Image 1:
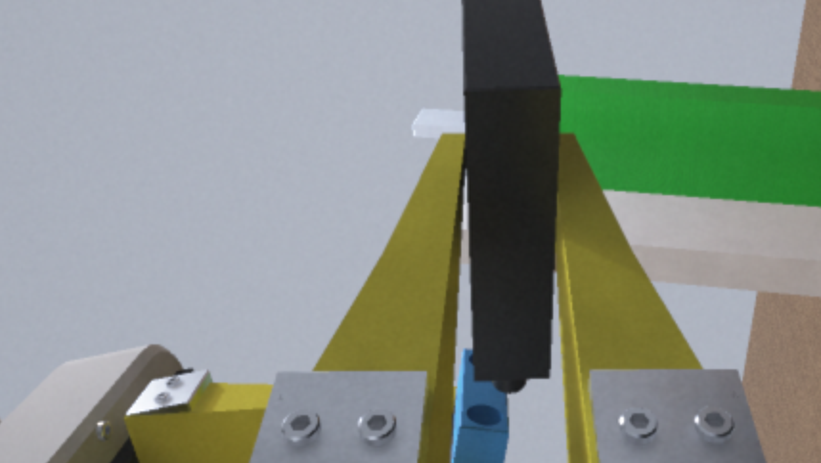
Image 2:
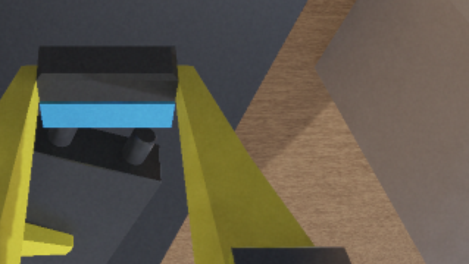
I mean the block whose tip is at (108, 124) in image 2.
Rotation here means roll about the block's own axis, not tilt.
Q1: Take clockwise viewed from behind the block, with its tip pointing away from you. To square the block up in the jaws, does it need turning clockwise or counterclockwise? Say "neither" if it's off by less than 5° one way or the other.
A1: neither
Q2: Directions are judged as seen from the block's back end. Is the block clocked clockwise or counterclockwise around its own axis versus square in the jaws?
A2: Counterclockwise
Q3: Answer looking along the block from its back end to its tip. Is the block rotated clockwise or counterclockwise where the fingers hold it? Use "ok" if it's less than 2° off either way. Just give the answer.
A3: Counterclockwise
